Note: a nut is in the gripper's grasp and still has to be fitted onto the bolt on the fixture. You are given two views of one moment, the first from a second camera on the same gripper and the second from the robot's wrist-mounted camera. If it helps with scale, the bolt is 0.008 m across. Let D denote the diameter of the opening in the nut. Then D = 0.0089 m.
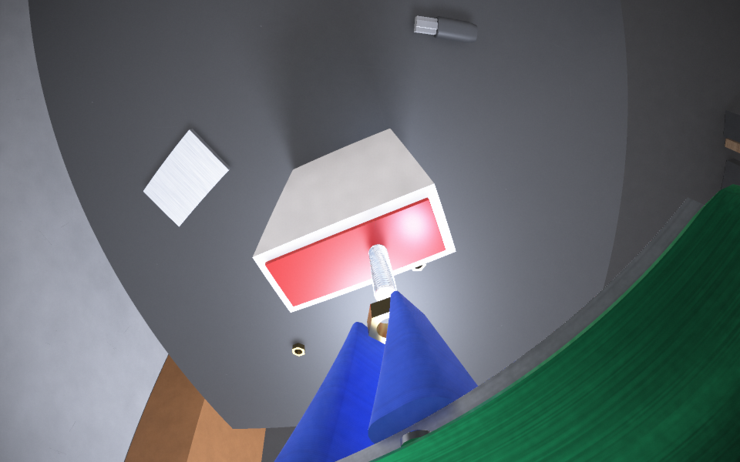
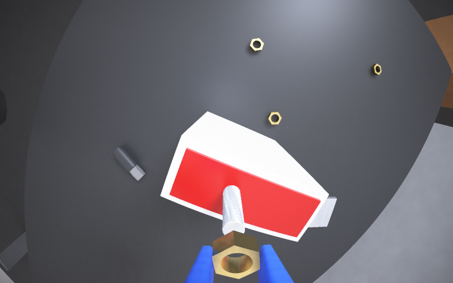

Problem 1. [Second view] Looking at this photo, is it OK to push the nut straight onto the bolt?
Yes. It's lined up and straight, so push it straight on.
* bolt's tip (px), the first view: (386,295)
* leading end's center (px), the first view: (388,313)
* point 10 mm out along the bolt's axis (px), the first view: (389,315)
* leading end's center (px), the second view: (235,247)
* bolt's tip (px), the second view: (233,230)
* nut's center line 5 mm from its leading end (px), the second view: (236,259)
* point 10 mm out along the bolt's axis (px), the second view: (234,250)
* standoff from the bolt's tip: 9 mm
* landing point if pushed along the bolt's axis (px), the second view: (234,230)
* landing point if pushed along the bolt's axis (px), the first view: (385,296)
